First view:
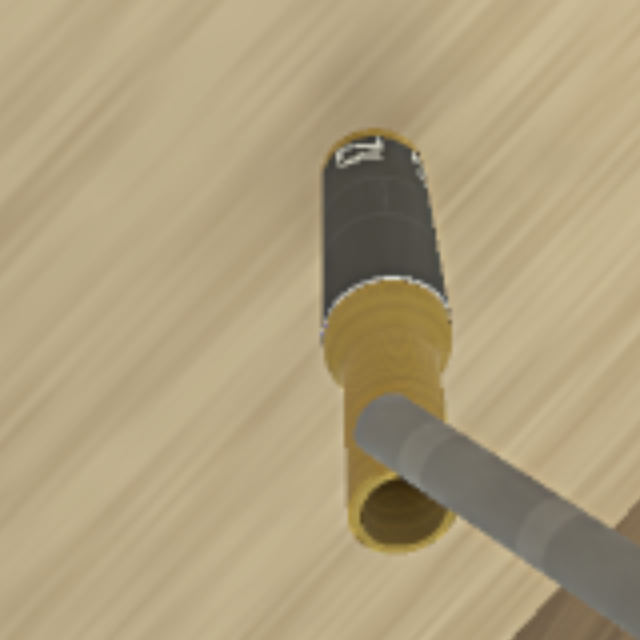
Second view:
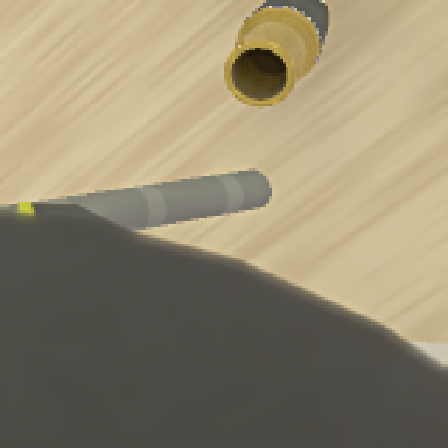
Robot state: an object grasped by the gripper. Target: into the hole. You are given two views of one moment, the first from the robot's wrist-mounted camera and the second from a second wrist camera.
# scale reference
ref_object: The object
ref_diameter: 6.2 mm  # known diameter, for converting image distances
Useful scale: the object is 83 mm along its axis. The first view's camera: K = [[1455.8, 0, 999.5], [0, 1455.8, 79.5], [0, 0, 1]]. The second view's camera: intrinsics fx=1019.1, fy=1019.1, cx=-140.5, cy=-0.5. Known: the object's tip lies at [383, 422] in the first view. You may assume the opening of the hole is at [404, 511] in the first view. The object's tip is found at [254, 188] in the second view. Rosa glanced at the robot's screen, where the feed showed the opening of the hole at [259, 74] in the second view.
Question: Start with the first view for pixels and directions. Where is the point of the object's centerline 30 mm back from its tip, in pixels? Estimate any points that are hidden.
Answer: [582, 554]
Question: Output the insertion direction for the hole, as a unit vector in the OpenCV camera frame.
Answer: [-0.40, -0.31, 0.86]
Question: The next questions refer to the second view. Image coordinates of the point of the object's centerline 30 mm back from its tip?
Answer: [125, 210]
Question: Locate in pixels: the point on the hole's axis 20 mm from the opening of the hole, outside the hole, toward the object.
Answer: [246, 93]
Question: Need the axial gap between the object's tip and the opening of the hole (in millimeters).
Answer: 9.9 mm
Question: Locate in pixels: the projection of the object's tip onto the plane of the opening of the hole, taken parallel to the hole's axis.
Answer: [260, 174]
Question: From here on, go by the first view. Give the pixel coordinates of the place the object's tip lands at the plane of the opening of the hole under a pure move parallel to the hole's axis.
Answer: [379, 374]
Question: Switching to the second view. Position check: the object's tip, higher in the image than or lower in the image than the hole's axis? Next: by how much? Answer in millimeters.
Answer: lower, 17.1 mm
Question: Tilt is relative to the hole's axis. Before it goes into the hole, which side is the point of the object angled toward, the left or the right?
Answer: It's angled toward the right.
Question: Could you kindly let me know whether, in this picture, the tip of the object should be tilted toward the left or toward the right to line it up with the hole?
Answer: The tip should be tilted toward the left.
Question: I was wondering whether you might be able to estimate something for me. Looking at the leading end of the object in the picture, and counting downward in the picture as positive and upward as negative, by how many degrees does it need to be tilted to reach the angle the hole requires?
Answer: -2.9°
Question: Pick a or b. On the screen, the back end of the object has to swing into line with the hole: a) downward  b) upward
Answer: a
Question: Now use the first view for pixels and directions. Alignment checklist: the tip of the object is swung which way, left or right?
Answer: left
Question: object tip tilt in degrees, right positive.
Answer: -30.3
